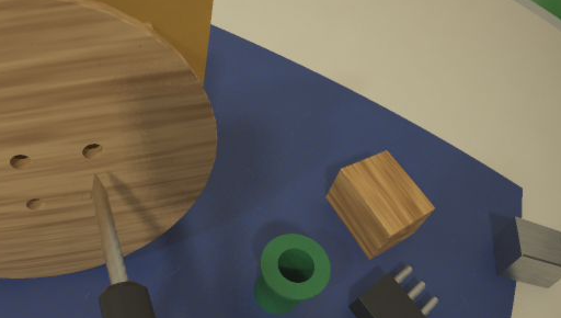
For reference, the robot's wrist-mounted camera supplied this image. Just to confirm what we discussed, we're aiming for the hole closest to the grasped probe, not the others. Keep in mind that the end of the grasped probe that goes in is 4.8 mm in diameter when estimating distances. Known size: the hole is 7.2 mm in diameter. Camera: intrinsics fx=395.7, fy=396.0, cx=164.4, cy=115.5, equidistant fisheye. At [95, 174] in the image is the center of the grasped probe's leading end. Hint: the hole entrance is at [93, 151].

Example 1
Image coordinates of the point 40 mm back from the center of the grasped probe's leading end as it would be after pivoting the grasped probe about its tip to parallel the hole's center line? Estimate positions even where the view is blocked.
[118, 295]
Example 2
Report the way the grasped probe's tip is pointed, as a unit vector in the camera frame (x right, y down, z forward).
[-0.27, -0.71, 0.65]
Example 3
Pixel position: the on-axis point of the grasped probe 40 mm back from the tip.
[123, 298]
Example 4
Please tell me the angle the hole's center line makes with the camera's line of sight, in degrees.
48°
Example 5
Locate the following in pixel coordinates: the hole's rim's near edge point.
[92, 144]
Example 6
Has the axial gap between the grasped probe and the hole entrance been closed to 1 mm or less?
No
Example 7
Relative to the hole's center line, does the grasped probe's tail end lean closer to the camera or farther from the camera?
Farther
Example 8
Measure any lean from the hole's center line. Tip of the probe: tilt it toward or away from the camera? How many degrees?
Away, 4°
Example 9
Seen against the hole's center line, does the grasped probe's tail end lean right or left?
Right
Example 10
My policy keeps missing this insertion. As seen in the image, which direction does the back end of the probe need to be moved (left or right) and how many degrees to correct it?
Left, 2 degrees
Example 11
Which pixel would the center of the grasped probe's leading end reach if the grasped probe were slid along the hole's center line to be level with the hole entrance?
[91, 151]
